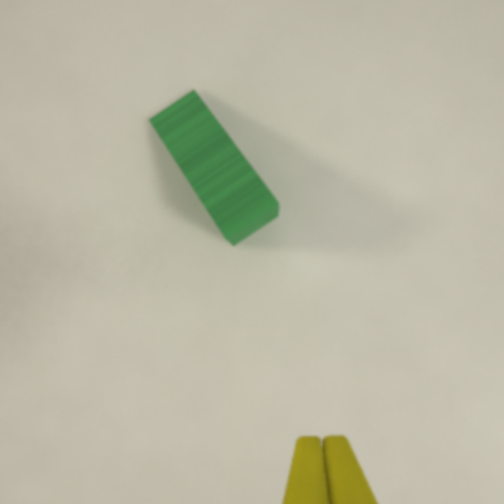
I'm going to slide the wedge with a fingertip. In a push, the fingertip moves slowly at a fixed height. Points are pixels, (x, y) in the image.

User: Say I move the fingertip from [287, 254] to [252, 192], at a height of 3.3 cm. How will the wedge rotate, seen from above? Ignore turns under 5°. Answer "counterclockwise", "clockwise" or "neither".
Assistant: counterclockwise
